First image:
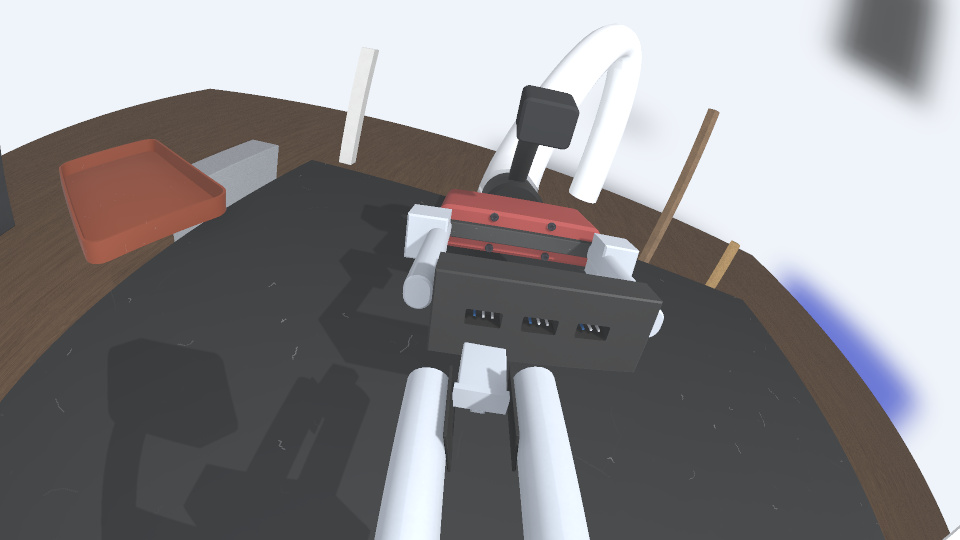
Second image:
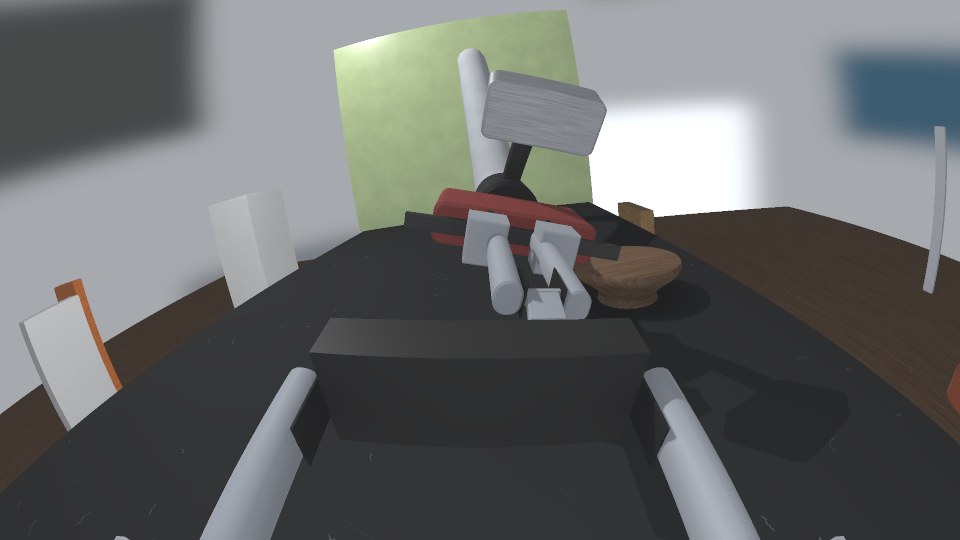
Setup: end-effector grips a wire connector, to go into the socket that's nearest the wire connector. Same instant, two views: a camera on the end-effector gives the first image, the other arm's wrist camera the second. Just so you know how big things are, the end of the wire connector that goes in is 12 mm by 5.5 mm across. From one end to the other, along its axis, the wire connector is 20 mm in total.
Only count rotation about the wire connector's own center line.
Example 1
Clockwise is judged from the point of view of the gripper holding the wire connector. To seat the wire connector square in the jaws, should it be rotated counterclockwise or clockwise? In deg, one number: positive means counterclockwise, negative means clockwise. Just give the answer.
+11
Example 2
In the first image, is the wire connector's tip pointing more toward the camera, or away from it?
away
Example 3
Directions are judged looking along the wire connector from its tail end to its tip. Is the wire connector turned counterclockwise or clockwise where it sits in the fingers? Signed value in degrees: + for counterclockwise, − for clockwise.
-11
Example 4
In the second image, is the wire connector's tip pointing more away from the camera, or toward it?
toward
